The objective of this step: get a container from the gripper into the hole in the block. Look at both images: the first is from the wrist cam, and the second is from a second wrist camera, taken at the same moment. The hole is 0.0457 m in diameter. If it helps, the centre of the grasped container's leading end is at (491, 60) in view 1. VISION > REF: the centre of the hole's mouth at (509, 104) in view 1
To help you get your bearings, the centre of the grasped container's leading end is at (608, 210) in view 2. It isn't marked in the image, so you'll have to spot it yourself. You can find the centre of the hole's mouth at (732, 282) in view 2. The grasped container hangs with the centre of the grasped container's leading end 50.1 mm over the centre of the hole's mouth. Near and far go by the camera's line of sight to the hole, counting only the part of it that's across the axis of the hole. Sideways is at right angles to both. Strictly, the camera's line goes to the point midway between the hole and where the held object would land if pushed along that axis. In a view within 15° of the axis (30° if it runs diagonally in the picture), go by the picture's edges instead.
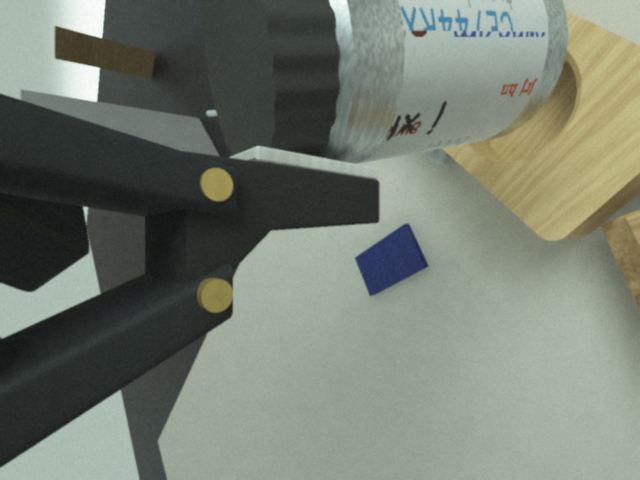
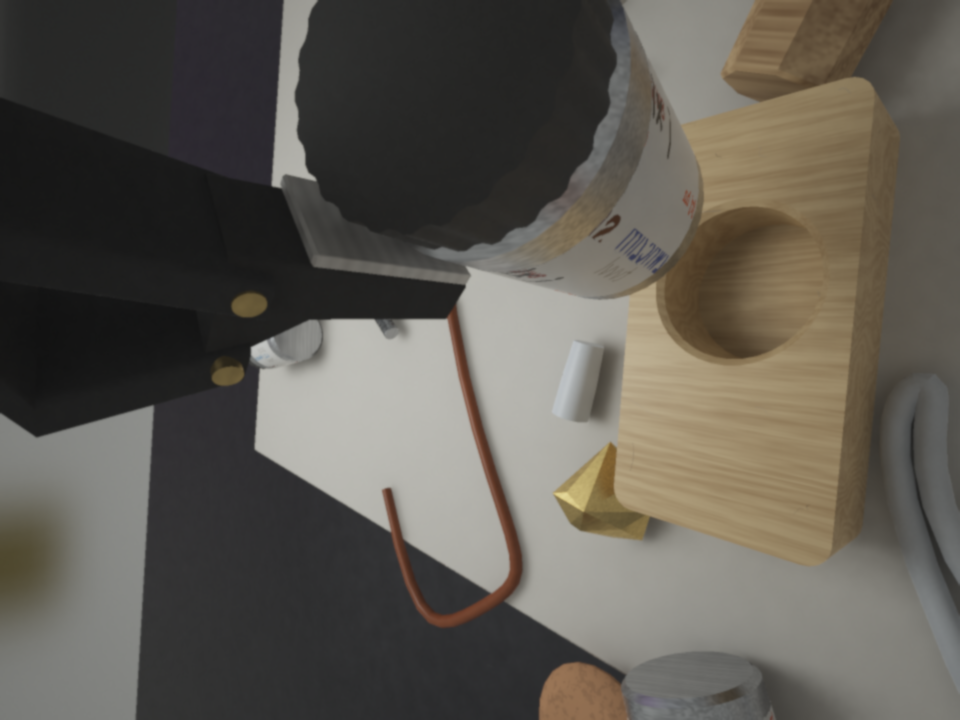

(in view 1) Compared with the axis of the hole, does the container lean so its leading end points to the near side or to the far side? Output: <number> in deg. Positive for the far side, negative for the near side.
-3

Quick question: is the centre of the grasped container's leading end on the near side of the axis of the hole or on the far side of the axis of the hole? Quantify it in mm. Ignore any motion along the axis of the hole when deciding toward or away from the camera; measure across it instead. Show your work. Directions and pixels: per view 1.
View 1: leading end at (491, 60), hole at (509, 104)
View 2: leading end at (608, 210), hole at (732, 282)
Let g be the gap along the axis, d the offset away from view 1's camera, and s the offset downward in view 1
s ≈ -9.4 mm
In view 1 it looks 11.0 mm out along the axis: 0.45 g + 0.89 d + 0.05 s = 11.0
In view 2 it looks 33.1 mm out along the axis: 0.4 g - 0.41 d - 0.82 s = 33.1
Solving: g = 50.5 mm, d = -12.7 mm
So: Near side, 12.7 mm

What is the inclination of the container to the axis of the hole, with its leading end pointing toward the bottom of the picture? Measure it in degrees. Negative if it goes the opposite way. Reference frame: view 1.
-17

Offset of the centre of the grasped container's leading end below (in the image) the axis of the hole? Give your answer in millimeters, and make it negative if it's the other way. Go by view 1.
-9.4
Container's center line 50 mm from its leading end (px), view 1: (347, 66)
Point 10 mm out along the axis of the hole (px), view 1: (498, 100)
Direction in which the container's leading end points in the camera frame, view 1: [0.87, -0.24, 0.43]
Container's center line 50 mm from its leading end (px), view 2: (516, 138)
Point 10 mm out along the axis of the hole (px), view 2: (717, 277)
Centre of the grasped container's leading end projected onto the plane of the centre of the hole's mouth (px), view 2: (700, 247)
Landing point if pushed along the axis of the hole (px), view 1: (552, 94)

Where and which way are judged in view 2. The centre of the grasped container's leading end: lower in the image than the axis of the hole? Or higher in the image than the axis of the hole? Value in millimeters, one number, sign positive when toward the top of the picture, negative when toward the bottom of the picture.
6.3

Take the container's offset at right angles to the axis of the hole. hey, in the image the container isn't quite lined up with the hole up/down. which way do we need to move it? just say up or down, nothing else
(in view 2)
down
